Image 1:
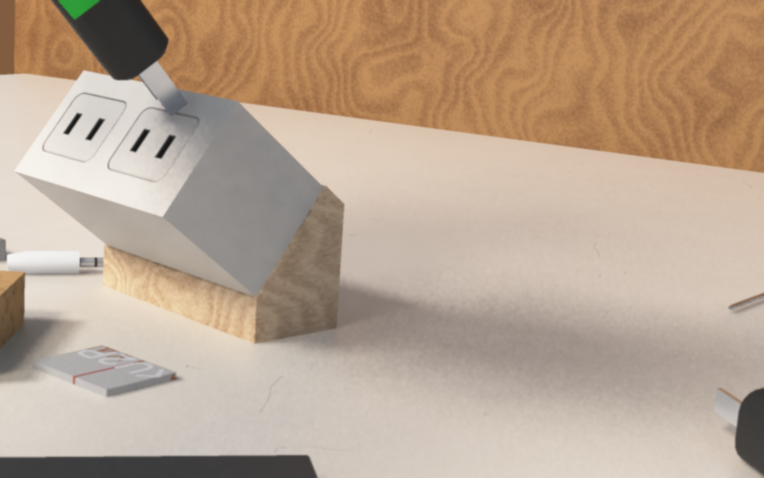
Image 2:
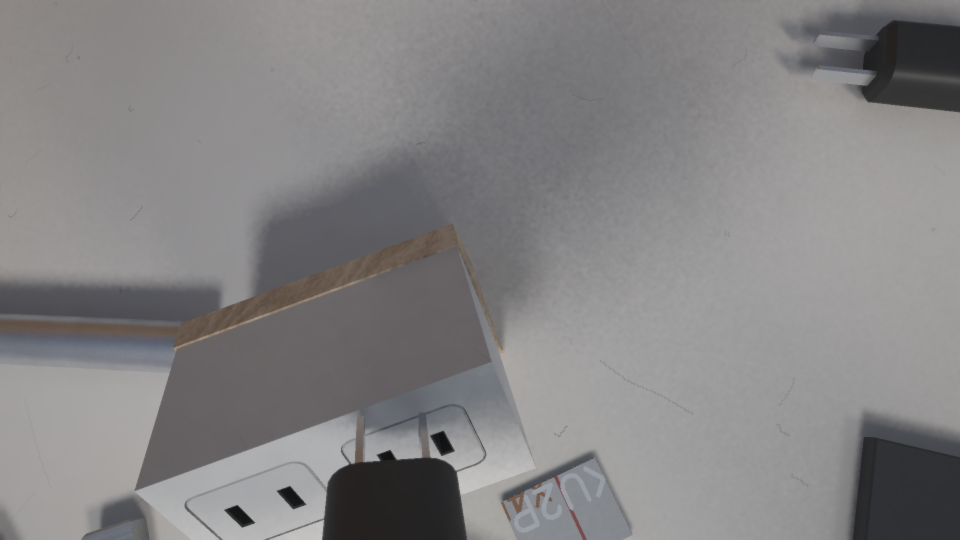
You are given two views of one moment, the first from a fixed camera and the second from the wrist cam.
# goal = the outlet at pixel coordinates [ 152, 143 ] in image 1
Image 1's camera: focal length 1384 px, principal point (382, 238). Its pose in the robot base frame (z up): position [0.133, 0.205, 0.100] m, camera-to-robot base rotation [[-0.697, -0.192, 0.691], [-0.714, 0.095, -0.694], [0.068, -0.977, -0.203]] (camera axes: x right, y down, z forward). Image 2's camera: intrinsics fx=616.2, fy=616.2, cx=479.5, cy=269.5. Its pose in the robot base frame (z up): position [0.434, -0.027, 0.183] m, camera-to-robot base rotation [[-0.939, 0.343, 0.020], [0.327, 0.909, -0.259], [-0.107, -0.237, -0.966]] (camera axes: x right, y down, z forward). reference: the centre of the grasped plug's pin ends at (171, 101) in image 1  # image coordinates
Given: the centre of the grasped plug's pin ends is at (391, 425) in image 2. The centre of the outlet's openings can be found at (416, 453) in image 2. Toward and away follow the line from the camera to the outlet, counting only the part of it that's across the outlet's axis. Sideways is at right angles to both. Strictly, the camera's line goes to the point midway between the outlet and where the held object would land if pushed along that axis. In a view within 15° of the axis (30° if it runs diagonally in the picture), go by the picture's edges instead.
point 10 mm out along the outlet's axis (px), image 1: (130, 123)
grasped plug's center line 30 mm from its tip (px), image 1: (114, 25)
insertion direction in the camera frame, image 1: [0.52, 0.53, 0.67]
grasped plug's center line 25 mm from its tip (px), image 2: (394, 520)
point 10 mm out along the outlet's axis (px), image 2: (421, 490)
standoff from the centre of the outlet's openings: 2.0 mm
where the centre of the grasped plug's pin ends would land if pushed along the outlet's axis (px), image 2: (391, 417)
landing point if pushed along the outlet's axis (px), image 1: (176, 105)

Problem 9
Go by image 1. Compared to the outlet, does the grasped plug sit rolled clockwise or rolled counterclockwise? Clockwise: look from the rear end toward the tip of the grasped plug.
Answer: clockwise

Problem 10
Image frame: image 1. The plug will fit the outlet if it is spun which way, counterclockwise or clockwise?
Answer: counterclockwise

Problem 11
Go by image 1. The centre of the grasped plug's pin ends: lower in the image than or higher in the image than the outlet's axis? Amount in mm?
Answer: higher, 12.9 mm

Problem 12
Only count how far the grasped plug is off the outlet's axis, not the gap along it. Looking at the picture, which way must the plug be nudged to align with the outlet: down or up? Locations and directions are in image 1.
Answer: Down

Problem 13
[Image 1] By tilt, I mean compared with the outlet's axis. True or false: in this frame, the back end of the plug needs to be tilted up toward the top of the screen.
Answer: False

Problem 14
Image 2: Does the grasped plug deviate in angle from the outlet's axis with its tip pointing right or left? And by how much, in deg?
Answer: right, 3°

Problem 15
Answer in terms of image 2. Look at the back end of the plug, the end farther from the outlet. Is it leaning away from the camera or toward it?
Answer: Toward it

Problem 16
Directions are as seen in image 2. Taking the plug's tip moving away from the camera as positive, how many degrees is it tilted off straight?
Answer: 9°

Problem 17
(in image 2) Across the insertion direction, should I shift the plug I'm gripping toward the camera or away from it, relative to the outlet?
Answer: I should shift it away from the camera.
